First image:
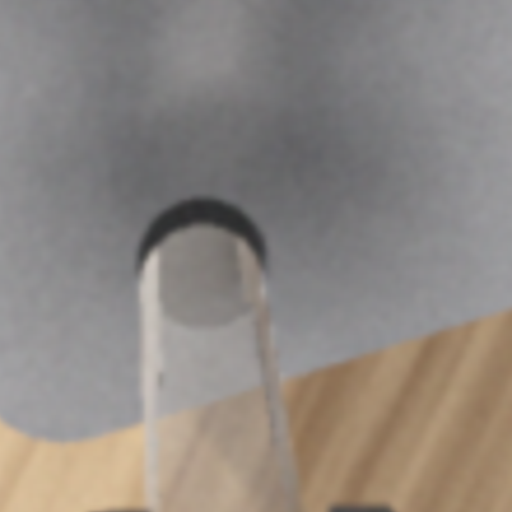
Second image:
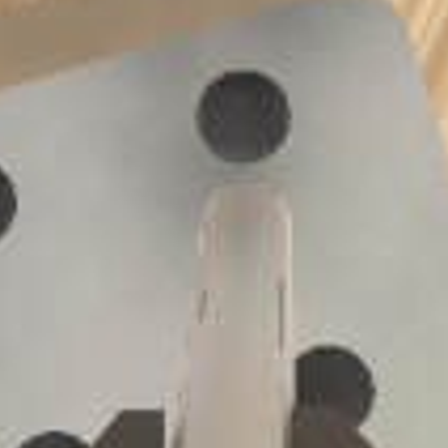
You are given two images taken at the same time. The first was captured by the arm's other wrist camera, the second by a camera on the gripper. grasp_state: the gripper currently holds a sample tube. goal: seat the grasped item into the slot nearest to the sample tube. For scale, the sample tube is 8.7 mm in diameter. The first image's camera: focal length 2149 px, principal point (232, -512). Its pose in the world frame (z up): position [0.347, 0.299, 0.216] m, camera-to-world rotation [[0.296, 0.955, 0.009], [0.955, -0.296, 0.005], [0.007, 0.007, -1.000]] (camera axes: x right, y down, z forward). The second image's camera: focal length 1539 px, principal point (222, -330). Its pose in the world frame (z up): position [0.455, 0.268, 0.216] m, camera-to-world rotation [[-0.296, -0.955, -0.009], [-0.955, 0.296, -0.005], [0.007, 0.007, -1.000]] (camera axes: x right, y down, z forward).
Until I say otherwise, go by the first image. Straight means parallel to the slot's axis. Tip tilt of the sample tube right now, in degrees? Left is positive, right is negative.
+3°
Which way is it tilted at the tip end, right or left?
left
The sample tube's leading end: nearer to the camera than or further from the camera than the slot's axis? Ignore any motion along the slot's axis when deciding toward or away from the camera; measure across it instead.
nearer
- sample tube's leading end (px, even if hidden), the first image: (201, 282)
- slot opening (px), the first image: (202, 263)
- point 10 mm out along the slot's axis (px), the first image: (202, 312)
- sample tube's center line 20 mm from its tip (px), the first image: (213, 403)
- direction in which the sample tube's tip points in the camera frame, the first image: [-0.05, -0.01, 1.00]
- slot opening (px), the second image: (243, 116)
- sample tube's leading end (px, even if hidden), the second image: (247, 219)
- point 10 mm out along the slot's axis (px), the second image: (245, 145)
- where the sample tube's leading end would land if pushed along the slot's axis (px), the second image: (243, 162)
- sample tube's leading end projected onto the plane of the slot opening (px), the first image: (203, 200)
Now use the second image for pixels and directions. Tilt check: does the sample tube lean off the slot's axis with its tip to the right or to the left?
right
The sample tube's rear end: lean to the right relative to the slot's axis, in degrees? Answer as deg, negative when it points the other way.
-3
